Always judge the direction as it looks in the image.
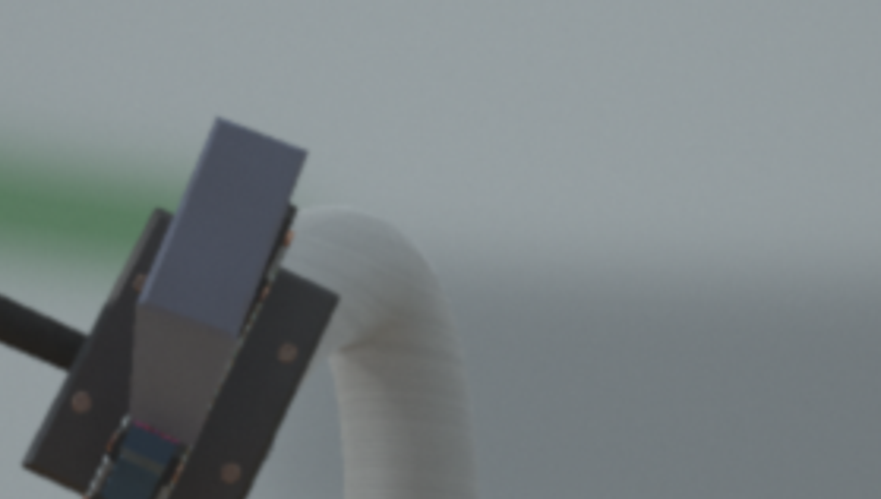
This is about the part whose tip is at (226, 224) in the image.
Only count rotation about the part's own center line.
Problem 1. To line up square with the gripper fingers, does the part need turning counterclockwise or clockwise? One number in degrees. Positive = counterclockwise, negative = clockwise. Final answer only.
-5
